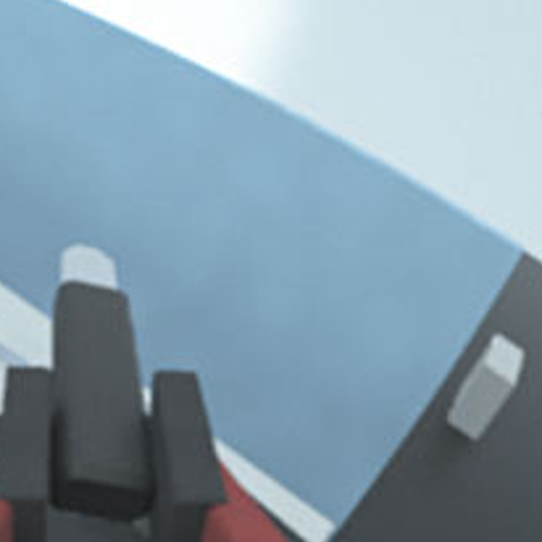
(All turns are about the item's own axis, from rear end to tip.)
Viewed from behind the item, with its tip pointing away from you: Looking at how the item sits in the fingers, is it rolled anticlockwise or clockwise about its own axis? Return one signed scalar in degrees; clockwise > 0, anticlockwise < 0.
+12

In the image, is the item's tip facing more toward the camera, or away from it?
away

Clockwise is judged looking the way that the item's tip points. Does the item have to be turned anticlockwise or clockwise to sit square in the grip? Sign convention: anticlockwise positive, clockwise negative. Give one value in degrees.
+12

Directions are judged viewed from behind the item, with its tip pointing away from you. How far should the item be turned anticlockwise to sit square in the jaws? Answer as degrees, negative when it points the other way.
+12
